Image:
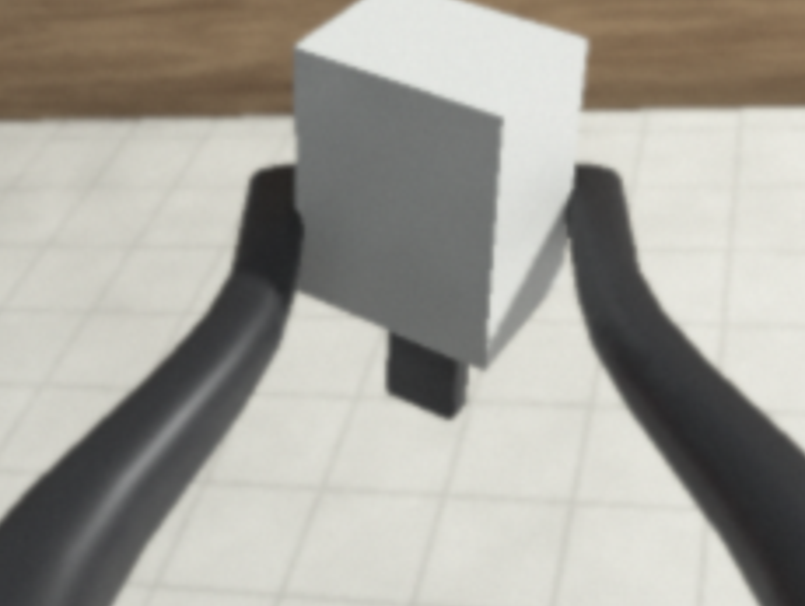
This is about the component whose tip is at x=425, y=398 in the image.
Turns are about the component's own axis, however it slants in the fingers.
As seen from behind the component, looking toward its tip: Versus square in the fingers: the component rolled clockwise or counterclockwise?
Clockwise

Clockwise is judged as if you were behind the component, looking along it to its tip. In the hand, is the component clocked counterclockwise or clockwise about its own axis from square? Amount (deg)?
Clockwise, 30.5°
